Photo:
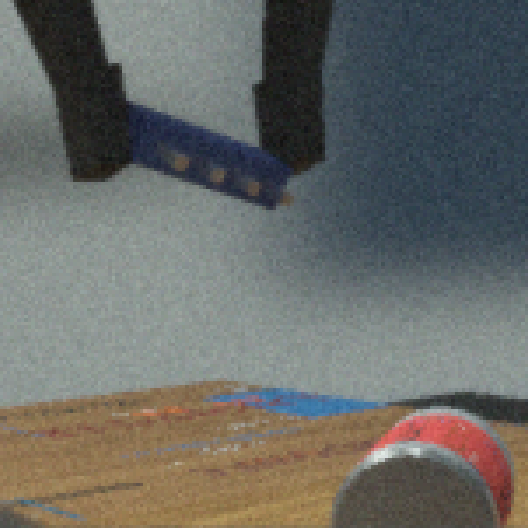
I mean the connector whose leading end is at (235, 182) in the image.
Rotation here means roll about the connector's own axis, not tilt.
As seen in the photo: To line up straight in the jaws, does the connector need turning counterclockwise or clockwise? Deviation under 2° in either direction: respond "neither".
Counterclockwise
